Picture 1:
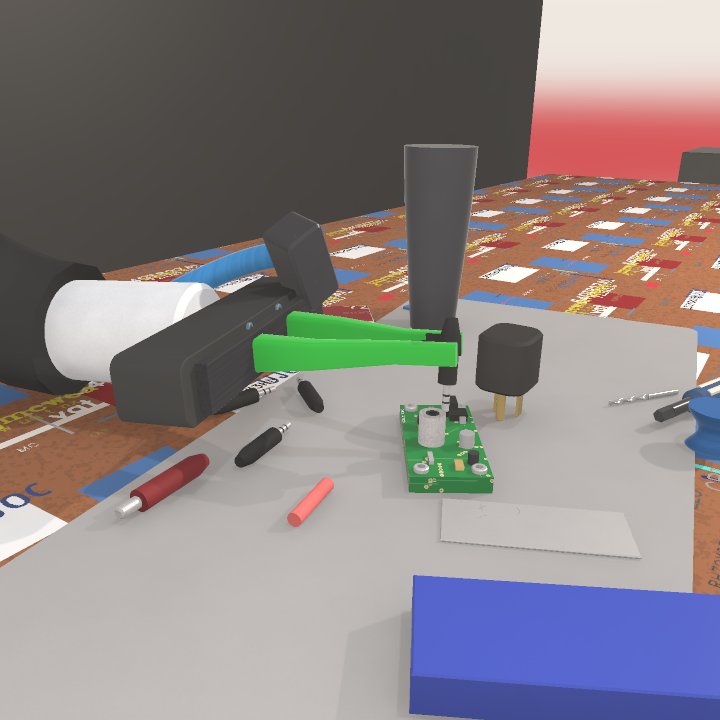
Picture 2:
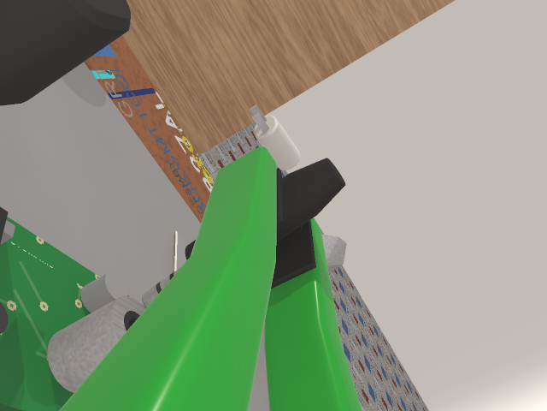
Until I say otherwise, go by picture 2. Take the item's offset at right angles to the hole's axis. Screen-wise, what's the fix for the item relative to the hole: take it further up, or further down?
Take it further down on the screen.

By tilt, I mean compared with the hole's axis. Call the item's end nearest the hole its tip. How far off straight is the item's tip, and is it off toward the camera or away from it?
3°, away from the camera

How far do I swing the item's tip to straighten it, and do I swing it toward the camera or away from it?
3°, toward the camera

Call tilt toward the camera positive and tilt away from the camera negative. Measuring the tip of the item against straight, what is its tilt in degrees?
-3°

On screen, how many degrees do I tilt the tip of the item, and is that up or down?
5°, up

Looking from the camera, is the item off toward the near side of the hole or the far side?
Far side

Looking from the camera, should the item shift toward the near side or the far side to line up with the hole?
Near side

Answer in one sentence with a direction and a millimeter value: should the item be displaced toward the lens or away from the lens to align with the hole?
It should be displaced 4.8 mm toward the lens.
